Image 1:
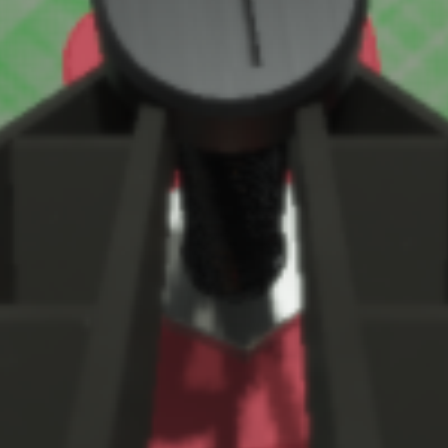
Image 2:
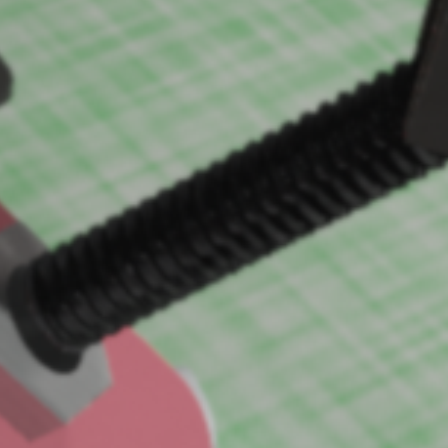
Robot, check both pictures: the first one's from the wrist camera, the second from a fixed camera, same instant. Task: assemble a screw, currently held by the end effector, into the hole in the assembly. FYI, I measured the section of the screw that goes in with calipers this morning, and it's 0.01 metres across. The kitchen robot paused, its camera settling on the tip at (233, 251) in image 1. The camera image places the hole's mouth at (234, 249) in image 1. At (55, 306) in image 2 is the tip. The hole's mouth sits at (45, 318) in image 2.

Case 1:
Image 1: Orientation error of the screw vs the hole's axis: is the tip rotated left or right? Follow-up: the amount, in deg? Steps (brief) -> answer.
Tip at (233, 251)
50 mm back along its center line: (231, 63)
If it were straight, that would be at (240, 57)
The difference has a component of 9.4 px left
At about 13.37 px/mm, that's 9.4 / 13.37 = 0.7 mm
Its tail end leans asin(0.7 / 50) = 1° that way, so its tip points right
Answer: right, 1°
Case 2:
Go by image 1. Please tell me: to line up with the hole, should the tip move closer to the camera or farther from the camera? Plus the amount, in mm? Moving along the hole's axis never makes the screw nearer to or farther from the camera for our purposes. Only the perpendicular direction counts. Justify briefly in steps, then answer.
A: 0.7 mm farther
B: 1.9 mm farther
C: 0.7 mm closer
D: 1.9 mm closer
Image 1: tip at (233, 251), hole at (234, 249)
Image 2: tip at (55, 306), hole at (45, 318)
Let g be the gap along the axis, d the offset away from image 1's camera, and s the offset to the right in image 1
s ≈ -0.1 mm
In image 1 it looks -0.2 mm out along the axis: 0.29 g + 0.96 d = -0.2
In image 2 it looks 1.3 mm out along the axis: 0.85 g + 0.23 d - 0.47 s = 1.3
Solving: g = 1.7 mm, d = -0.7 mm
Answer: A
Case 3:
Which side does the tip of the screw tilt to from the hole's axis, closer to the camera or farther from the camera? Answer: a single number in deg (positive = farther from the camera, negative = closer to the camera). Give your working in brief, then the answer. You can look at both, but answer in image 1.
If it were straight, the screw would be seen about 17° from end-on
It's seen about 16° from end-on
Its tail end leans 17 - 16 = 1° closer to the camera, so its tip points farther from the camera
Answer: +1
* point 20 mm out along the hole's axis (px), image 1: (236, 185)
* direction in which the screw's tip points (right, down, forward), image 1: [0.00, 0.45, 0.89]
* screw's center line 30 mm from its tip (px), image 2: (325, 164)
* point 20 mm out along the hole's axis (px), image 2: (221, 231)
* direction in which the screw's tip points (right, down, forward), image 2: [-0.78, 0.42, 0.47]
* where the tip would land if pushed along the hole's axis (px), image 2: (41, 313)
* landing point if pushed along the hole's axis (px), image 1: (233, 256)
